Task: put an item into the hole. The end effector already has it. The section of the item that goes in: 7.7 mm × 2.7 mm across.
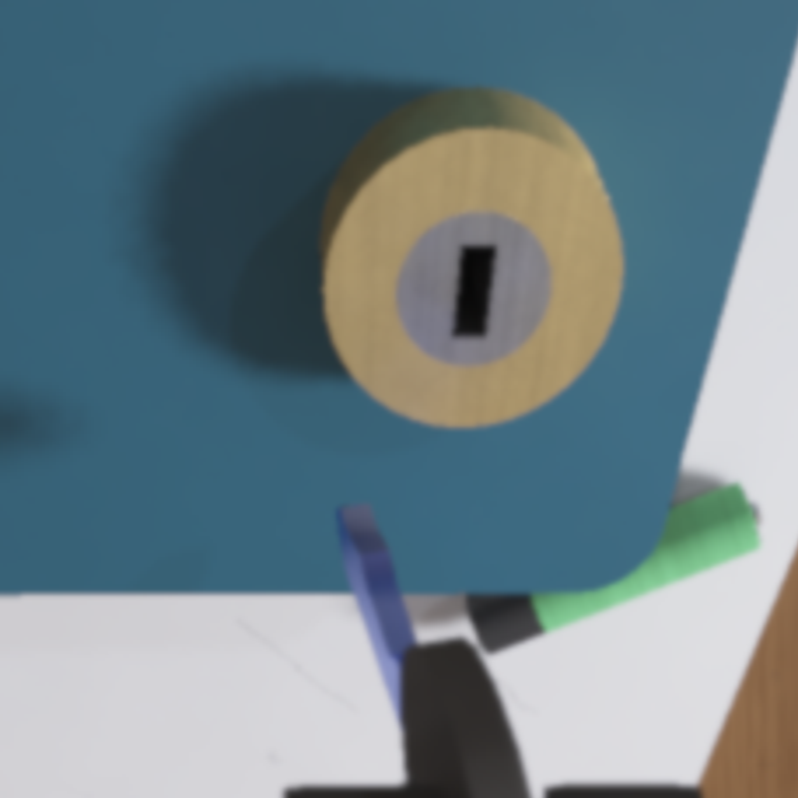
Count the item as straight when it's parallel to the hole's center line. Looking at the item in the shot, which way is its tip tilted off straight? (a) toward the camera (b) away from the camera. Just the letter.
b

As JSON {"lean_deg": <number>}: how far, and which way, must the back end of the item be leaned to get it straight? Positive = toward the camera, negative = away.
{"lean_deg": -2.5}

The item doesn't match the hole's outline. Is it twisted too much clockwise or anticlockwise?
anticlockwise

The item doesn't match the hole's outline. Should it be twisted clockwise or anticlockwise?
clockwise

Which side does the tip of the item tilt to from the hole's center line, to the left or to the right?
left

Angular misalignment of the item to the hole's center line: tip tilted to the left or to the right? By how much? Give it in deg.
8.7° left

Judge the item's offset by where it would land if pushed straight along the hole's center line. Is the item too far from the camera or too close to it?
Too far from the camera, by 16 mm.

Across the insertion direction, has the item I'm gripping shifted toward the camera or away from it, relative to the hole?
It has shifted away from the camera.

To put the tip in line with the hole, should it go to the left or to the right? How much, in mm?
14 mm right

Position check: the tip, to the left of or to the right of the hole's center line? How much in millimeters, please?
14 mm left

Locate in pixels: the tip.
(350, 516)

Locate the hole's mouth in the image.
(474, 292)

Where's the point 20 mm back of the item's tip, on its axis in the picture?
(397, 645)

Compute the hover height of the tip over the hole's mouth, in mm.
7

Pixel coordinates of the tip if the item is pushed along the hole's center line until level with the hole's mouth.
(346, 473)
